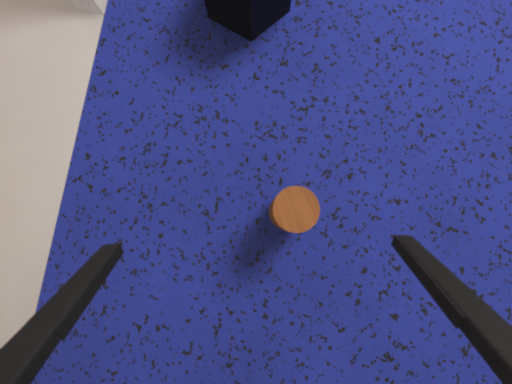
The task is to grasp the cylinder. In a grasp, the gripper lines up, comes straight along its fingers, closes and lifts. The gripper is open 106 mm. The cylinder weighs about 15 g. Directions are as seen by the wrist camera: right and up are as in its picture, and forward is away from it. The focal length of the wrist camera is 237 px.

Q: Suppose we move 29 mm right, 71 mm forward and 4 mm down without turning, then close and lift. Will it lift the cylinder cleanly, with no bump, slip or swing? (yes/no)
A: no

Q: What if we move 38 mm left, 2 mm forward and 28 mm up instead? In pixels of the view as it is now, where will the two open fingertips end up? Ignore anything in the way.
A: (29, 177) and (294, 169)

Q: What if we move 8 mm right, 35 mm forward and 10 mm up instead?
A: (173, 214) and (369, 208)

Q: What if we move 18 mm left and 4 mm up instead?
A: (77, 236) and (346, 228)

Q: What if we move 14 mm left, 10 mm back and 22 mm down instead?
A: (66, 316) and (368, 307)
